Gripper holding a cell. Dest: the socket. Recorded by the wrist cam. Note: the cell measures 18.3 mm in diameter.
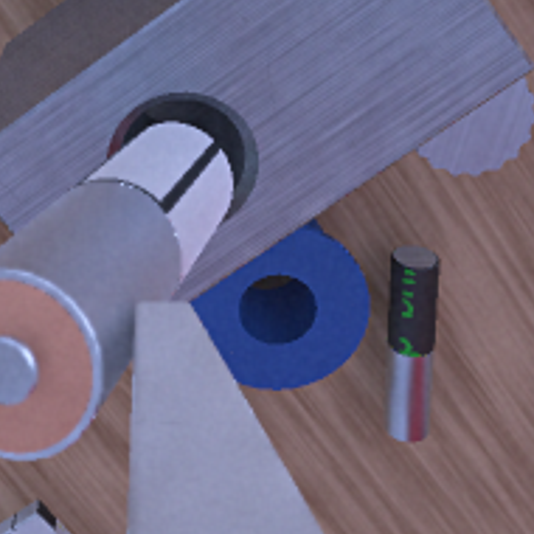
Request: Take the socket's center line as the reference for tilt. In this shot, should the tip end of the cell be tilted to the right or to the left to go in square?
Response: It should be tilted to the left.

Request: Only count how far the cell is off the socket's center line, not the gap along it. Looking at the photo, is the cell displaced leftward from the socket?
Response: Yes

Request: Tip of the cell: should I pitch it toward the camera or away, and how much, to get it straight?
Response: Toward, 12°

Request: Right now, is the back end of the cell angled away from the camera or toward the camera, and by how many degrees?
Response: Toward the camera, 12 degrees
